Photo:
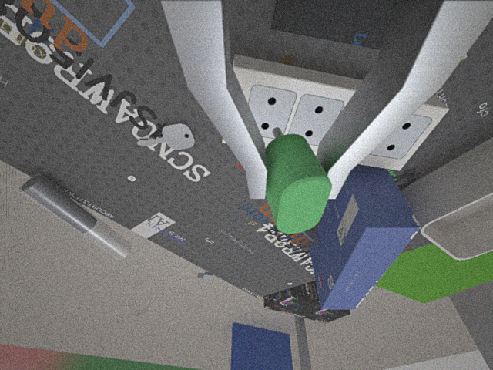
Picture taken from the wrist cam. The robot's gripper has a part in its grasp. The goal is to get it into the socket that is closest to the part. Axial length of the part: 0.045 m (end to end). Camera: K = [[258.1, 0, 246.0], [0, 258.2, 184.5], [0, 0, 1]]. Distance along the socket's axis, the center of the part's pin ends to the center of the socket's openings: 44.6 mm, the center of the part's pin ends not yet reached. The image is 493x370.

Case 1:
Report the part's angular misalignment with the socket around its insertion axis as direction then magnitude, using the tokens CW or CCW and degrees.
CCW 11

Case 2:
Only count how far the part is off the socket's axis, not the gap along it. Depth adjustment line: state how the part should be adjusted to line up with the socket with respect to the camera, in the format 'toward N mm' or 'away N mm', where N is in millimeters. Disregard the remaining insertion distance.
away 6 mm

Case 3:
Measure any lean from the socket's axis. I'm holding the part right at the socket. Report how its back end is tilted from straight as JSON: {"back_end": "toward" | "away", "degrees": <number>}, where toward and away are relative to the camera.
{"back_end": "away", "degrees": 4}

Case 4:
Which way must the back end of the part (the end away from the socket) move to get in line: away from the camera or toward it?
Toward it

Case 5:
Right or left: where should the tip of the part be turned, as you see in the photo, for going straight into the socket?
right
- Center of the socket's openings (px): [268, 114]
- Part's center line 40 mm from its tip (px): [299, 200]
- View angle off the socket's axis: 30 deg
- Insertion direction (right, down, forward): [0.00, -0.70, 0.71]
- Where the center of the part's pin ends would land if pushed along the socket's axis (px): [269, 105]
